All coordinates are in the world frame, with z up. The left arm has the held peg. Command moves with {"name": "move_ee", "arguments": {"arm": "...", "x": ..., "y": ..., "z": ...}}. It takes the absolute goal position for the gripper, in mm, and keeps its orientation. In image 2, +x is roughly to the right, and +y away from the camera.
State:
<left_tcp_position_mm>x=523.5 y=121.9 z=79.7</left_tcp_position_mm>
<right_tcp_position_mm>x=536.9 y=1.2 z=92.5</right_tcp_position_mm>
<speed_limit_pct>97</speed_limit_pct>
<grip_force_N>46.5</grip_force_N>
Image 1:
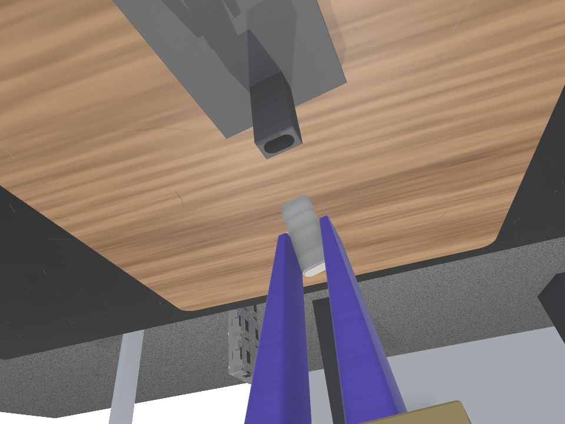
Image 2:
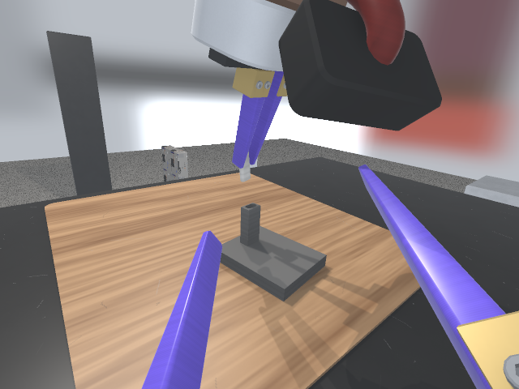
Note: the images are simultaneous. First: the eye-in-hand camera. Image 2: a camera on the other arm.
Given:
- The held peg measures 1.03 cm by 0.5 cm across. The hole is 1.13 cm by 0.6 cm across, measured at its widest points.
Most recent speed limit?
97%
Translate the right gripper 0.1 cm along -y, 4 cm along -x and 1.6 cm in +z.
{"name": "move_ee", "arguments": {"arm": "right", "x": 496.9, "y": 0.2, "z": 108.5}}
